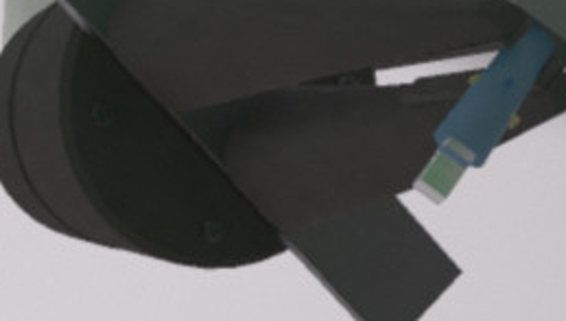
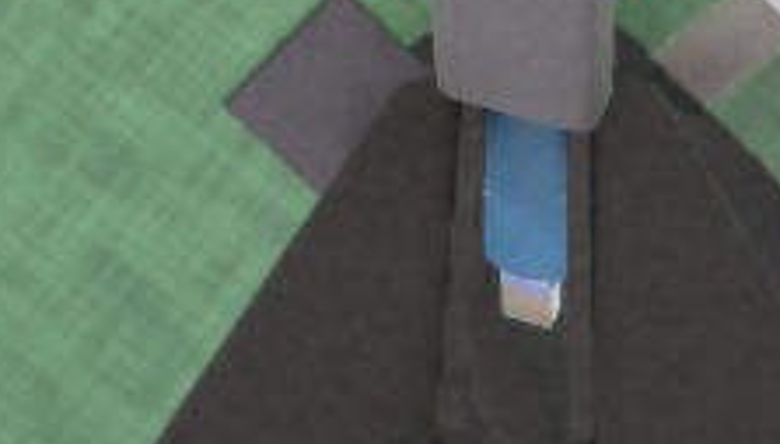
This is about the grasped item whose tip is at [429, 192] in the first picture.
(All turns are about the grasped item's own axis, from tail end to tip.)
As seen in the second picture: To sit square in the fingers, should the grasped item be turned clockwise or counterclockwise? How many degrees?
counterclockwise, 19°
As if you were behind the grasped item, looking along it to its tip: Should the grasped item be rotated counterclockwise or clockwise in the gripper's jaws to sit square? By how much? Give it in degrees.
counterclockwise, 19°
